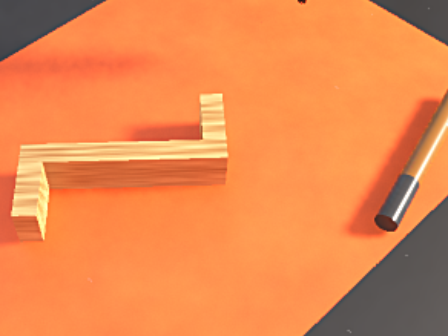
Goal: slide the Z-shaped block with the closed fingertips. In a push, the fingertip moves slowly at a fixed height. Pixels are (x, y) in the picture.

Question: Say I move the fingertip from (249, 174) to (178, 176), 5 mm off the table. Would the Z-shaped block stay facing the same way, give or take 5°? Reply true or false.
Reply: true
